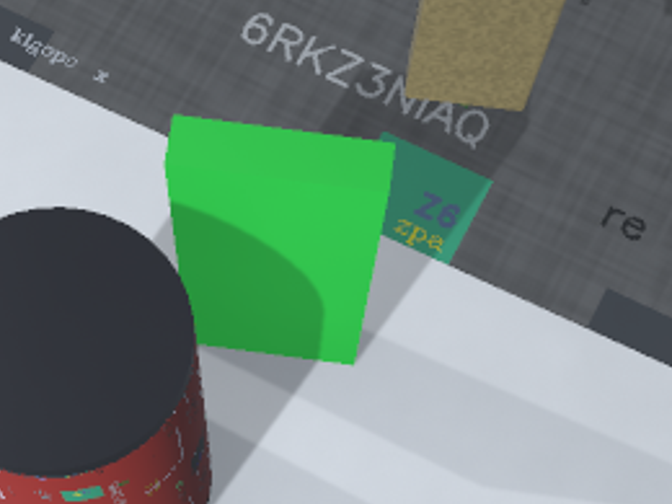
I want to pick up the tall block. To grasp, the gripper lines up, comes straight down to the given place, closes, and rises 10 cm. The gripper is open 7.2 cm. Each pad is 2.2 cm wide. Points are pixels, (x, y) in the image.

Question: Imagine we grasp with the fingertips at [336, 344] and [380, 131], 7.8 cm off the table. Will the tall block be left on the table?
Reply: No.
